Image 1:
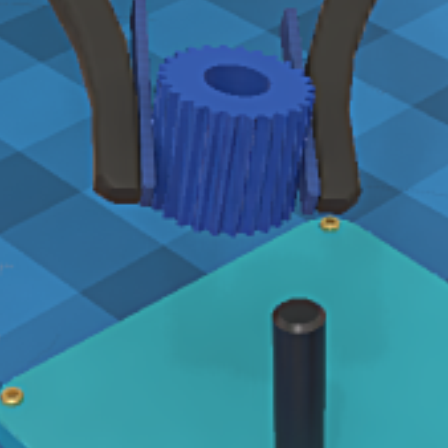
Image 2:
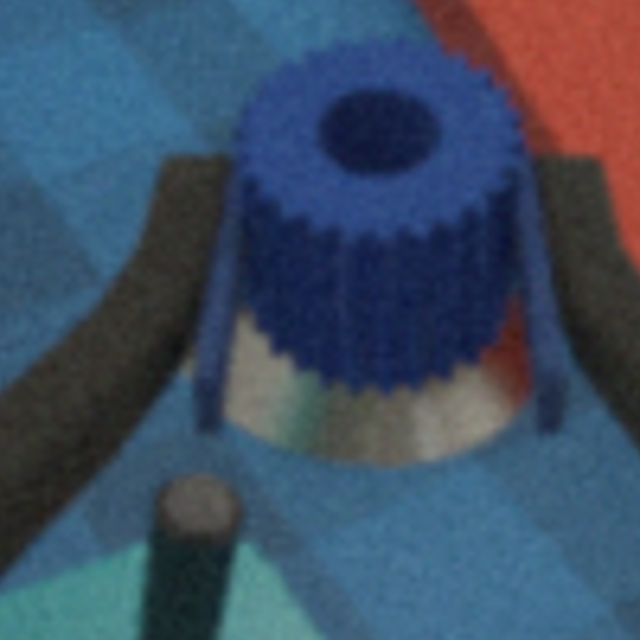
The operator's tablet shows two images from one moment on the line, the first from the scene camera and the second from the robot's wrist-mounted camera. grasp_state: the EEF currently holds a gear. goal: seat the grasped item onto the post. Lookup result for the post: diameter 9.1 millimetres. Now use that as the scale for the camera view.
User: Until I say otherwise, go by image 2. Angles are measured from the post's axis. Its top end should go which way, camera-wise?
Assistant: Away from the camera.
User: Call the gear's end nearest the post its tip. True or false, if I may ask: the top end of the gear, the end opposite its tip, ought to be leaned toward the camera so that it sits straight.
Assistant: False
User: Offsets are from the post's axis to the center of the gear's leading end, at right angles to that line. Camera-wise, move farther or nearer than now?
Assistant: Nearer
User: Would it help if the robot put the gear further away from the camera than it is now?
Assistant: No
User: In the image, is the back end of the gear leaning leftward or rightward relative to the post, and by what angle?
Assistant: Leftward, 9.3°
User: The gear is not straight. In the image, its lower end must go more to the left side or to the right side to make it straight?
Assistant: left
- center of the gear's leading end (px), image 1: (219, 195)
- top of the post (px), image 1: (299, 310)
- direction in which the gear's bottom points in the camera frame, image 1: [-0.17, 0.86, 0.47]
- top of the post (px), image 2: (199, 502)
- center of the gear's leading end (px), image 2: (379, 291)
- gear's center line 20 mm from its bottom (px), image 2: (378, 134)
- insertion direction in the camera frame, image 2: [-0.17, 0.81, 0.57]
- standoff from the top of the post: 28.5 mm
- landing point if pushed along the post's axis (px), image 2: (332, 481)
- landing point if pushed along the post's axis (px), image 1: (224, 336)
